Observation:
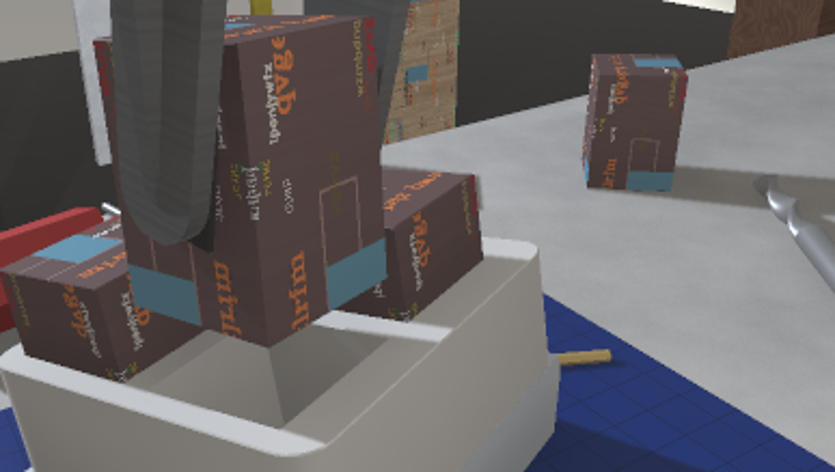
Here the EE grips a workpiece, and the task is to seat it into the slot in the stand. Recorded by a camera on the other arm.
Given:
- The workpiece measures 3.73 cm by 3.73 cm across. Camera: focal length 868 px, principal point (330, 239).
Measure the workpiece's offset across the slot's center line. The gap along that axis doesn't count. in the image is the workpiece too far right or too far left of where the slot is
too far right

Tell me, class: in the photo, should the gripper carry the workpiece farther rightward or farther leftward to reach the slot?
It should carry it farther leftward.

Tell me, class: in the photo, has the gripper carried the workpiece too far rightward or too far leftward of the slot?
It has carried it too far rightward.

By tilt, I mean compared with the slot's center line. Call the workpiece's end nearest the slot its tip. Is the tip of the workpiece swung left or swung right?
It's swung left.

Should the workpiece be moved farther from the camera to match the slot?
Yes

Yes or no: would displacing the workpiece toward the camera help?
No

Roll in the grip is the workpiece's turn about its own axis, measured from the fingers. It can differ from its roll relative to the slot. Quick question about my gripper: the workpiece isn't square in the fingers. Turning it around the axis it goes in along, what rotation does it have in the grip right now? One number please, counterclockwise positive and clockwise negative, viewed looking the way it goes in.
5°

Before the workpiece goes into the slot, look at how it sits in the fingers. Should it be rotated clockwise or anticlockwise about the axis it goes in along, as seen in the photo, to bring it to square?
It should be rotated clockwise.
